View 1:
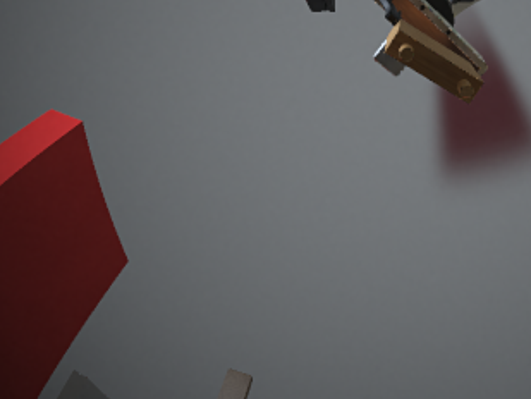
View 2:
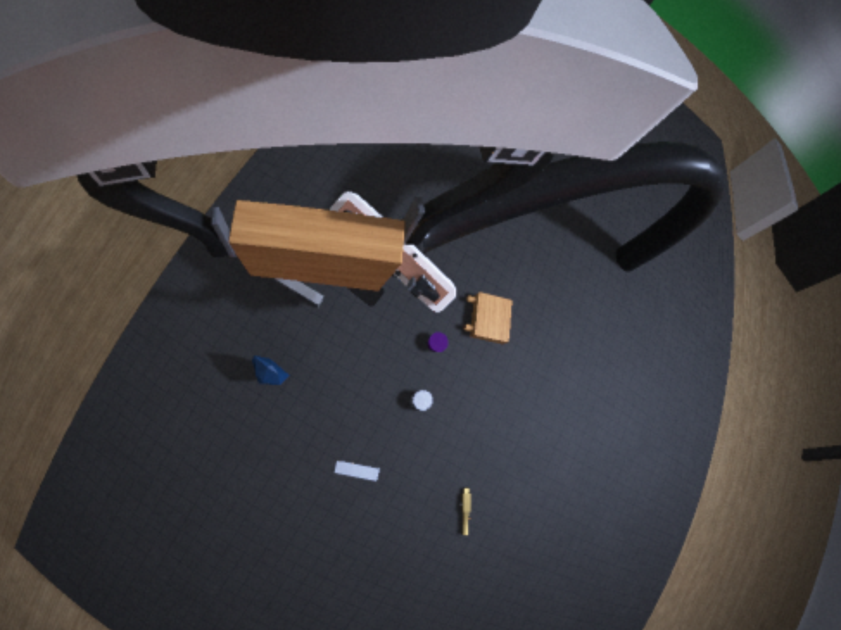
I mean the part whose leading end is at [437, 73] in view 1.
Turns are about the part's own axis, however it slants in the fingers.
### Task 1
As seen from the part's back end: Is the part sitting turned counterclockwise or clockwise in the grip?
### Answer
Clockwise

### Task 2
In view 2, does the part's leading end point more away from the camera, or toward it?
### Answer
Away
